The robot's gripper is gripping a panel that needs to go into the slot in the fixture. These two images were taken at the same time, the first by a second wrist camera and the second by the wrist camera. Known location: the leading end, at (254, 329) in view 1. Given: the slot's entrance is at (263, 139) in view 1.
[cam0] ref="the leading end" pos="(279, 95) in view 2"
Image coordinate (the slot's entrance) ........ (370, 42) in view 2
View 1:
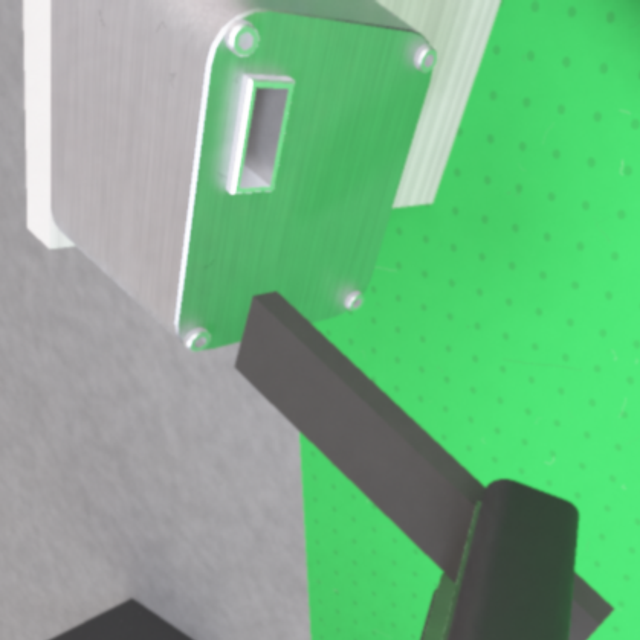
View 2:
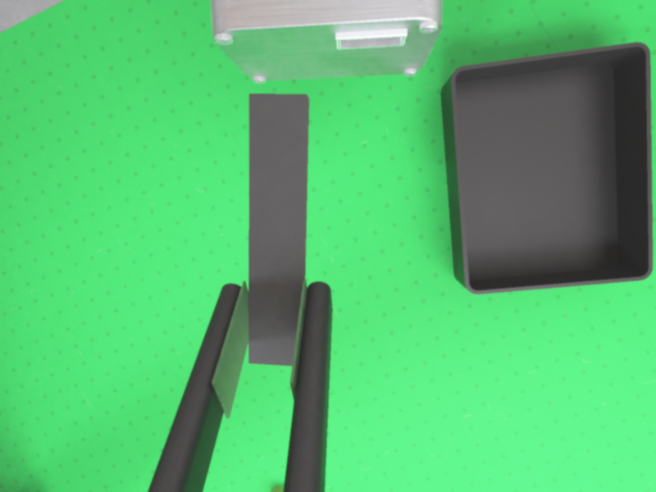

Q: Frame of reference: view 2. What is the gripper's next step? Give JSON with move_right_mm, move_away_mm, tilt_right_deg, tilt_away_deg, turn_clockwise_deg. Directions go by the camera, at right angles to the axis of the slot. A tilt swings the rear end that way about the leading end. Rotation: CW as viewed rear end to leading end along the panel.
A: {"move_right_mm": 32.6, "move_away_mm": 9.1, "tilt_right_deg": 3, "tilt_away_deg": 0, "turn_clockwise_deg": -1}
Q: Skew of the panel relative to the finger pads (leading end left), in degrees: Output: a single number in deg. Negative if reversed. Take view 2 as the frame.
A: -4
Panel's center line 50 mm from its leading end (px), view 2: (278, 239)
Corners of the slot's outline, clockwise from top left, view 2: (339, 40), (402, 36), (400, 45), (341, 48)
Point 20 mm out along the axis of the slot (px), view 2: (371, 100)
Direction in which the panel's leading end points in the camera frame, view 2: [0.03, -0.99, -0.14]
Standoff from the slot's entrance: 19.7 mm
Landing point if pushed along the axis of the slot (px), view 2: (277, 35)
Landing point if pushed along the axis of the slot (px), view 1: (194, 276)
